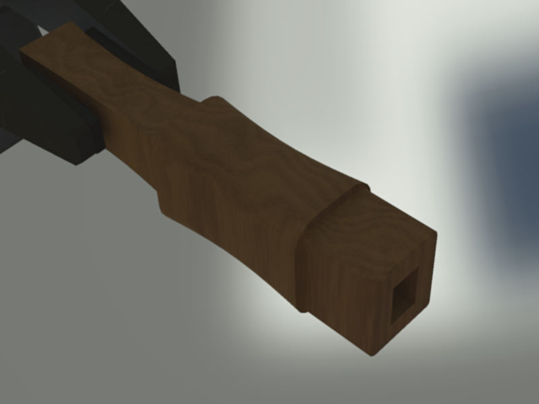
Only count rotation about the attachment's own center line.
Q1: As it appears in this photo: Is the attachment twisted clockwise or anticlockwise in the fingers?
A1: clockwise
